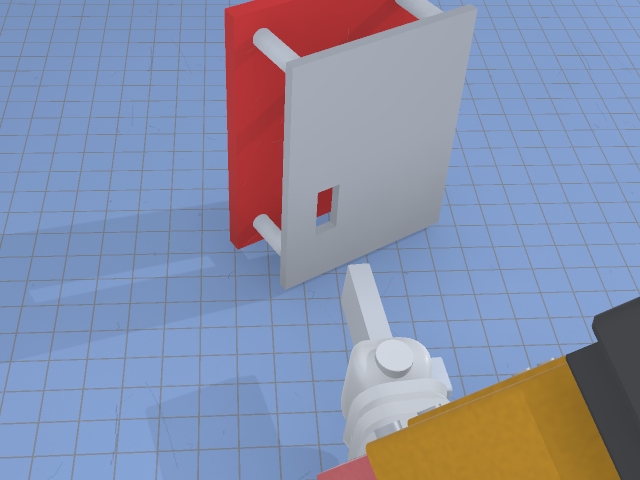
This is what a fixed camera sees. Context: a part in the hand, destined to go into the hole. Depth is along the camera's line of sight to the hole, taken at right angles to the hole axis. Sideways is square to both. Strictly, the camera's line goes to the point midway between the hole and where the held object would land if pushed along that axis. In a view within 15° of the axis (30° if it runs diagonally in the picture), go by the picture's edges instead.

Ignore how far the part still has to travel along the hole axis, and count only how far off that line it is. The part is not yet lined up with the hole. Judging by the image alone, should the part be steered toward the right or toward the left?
Toward the right
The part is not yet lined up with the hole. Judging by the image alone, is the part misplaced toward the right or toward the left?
Toward the left
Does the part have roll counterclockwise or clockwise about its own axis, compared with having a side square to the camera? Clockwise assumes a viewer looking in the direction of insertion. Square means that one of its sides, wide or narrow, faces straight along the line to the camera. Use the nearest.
clockwise
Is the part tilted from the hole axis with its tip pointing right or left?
right
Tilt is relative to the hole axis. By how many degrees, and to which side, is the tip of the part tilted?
21° to the right
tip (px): (354, 281)
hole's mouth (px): (327, 210)
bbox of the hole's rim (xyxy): [315, 184, 339, 235]
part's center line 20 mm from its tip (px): (374, 347)
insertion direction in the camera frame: [-0.56, -0.59, 0.59]
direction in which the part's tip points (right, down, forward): [-0.20, -0.73, 0.65]
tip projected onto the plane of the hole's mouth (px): (300, 224)
